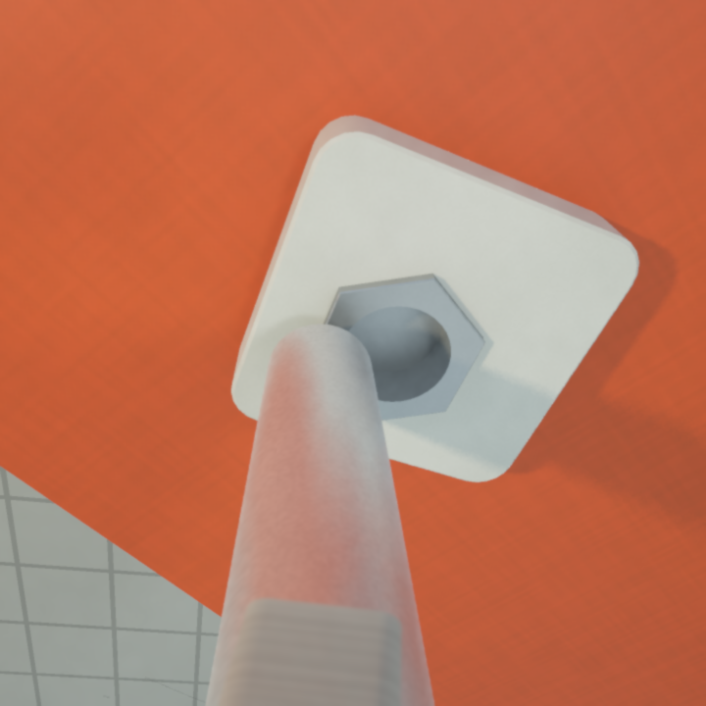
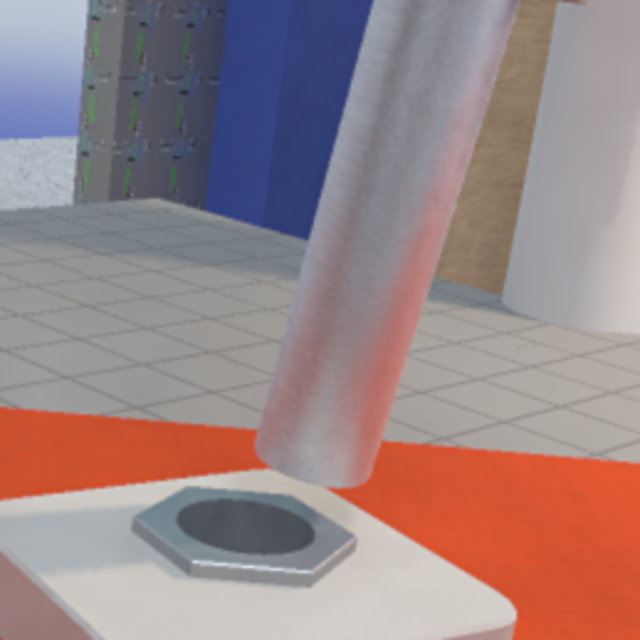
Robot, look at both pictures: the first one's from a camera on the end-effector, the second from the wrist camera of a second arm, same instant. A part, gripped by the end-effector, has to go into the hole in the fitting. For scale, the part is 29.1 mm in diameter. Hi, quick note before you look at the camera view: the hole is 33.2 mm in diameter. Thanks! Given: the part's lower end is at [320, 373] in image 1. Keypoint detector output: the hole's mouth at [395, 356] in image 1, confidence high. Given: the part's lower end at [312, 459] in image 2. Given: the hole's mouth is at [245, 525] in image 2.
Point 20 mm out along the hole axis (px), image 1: [402, 394]
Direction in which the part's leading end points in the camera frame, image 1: [-0.05, -0.39, 0.92]
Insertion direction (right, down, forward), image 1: [-0.04, -0.51, 0.86]
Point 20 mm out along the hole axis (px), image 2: [256, 446]
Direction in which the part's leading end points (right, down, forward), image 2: [-0.19, 0.86, 0.48]
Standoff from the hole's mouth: 12.5 mm
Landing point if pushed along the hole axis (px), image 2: [305, 506]
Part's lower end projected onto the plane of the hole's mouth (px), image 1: [320, 350]
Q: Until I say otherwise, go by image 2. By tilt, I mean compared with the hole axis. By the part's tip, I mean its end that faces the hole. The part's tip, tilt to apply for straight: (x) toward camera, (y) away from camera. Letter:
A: x
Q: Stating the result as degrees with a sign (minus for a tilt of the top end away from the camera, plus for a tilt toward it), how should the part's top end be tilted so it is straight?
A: -5°
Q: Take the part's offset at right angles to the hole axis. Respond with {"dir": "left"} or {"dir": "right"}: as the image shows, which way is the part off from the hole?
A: {"dir": "right"}
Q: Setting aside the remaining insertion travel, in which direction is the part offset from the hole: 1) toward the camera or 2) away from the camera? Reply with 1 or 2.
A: 2
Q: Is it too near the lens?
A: No
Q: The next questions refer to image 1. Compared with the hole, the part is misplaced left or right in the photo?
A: Left
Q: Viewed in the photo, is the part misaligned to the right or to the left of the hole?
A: Left
